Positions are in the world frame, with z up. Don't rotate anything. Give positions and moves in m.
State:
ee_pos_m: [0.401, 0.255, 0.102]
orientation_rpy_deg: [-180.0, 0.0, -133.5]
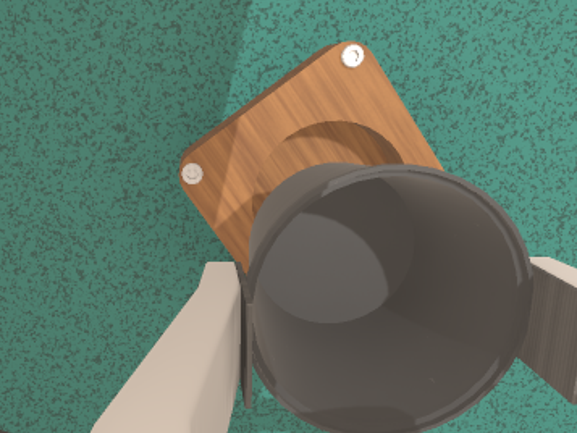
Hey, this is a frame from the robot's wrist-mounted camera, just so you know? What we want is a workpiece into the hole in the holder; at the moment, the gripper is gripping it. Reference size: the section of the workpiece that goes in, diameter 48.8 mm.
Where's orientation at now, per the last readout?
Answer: [-180.0, 0.0, -133.5]
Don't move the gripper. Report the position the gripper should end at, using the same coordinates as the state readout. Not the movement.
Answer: [0.401, 0.255, 0.102]
